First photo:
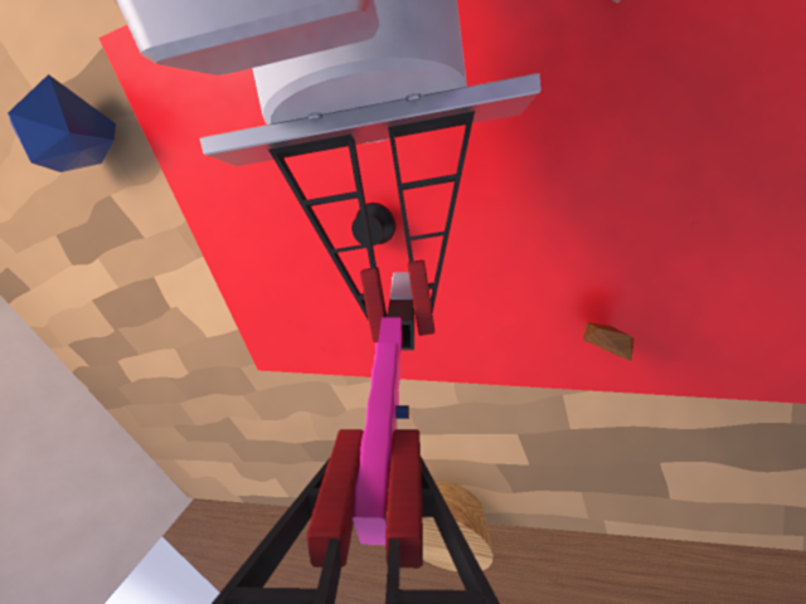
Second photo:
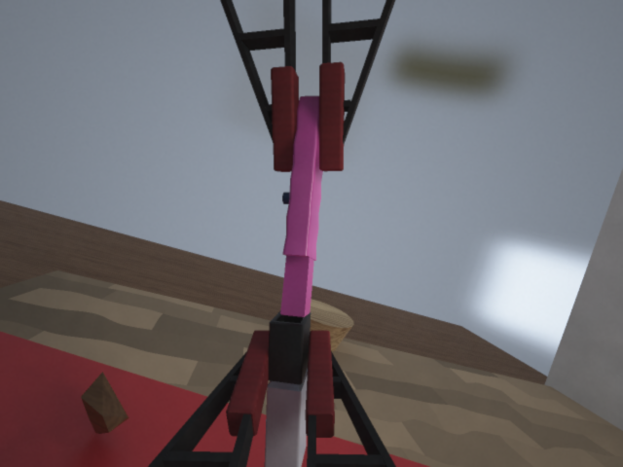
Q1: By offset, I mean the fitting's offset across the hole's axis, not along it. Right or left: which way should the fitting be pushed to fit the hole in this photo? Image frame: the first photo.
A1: It should be pushed to the right.
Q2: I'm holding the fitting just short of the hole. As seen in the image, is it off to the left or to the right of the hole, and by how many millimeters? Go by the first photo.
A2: To the left, 3 mm
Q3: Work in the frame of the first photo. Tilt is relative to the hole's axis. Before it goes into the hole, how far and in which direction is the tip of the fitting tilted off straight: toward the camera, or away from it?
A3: 11° toward the camera
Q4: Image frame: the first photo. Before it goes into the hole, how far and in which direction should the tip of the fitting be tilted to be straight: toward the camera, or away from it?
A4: 11° away from the camera
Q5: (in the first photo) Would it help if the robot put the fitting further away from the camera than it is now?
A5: Yes
